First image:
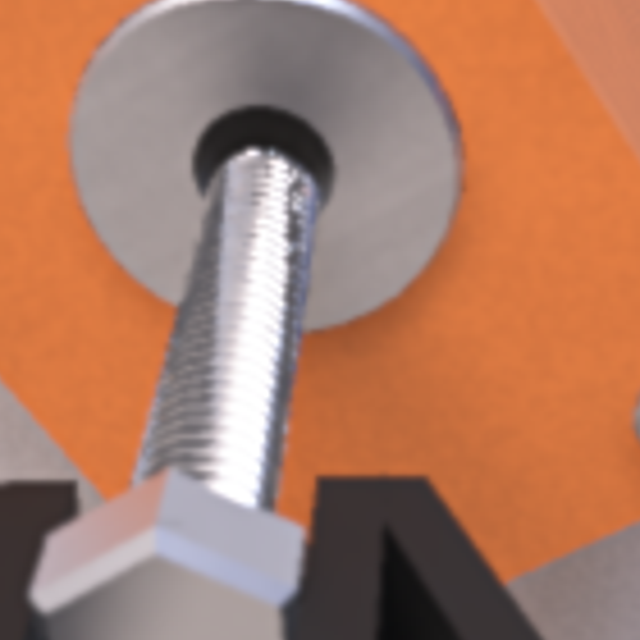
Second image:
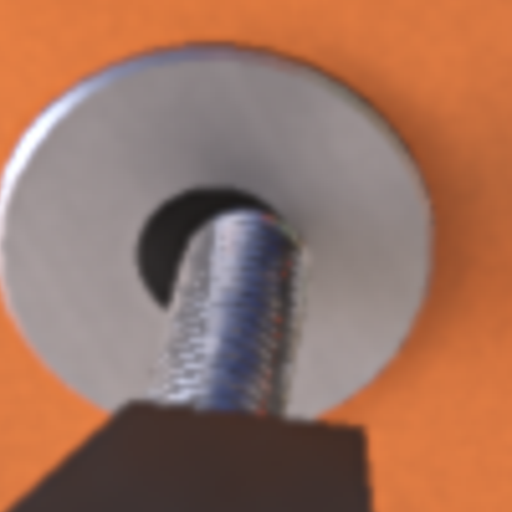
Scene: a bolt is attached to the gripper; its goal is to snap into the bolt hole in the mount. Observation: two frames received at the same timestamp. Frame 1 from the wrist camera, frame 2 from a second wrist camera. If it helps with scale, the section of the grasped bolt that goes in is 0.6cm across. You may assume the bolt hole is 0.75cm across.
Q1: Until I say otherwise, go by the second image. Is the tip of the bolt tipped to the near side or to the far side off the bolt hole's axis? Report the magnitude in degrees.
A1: 3.5 degrees to the far side
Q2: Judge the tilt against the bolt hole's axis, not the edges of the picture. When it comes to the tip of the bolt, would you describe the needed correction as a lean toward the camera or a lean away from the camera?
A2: Toward
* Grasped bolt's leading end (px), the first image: [264, 201]
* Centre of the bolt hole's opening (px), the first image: [263, 170]
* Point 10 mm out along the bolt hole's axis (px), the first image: [236, 269]
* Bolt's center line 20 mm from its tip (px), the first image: [227, 381]
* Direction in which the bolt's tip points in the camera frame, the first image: [0.00, -0.49, 0.87]
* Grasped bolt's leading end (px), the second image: [249, 265]
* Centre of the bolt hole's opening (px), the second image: [216, 257]
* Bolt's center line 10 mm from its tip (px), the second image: [227, 360]
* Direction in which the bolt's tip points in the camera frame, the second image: [0.00, -0.49, 0.87]
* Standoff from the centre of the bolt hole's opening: 0.0 cm
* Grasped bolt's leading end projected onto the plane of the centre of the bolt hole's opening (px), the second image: [249, 260]
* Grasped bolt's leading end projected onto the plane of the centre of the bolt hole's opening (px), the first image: [265, 197]
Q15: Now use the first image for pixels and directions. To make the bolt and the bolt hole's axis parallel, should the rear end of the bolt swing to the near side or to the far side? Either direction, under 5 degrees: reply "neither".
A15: Far side
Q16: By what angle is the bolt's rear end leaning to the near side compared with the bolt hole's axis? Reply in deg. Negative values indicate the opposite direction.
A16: 6.4
